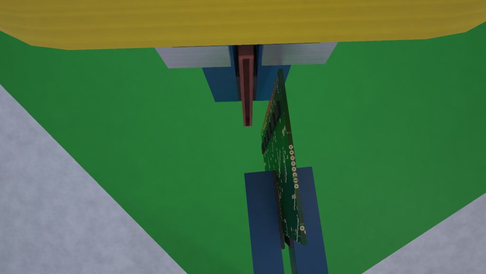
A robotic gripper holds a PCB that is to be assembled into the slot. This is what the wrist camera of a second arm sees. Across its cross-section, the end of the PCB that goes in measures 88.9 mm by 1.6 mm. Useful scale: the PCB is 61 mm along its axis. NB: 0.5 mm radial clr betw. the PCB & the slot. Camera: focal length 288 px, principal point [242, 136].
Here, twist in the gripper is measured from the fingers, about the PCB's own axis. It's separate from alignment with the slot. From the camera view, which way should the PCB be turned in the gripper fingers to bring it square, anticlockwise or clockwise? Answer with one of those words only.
anticlockwise
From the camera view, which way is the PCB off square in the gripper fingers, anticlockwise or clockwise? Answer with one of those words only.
clockwise
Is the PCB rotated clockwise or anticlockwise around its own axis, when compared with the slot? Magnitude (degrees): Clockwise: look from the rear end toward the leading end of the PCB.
Clockwise, 2.1 deg
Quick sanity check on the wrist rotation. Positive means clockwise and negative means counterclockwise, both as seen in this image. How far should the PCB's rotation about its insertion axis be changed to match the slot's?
-2.1°
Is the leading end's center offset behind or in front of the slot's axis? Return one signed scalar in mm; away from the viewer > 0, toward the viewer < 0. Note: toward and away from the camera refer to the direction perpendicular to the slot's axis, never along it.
-0.7
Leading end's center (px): [268, 109]
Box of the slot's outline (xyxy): [242, 60, 249, 125]
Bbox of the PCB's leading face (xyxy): [260, 71, 281, 131]
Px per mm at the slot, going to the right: 1.9
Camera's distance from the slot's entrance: 15.2 cm
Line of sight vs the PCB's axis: 71.1 deg
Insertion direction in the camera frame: [-0.02, -0.97, 0.24]
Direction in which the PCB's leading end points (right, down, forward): [-0.09, -0.97, 0.24]
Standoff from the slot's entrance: 4.8 mm
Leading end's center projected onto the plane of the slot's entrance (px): [268, 100]
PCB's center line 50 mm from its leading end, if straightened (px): [272, 209]
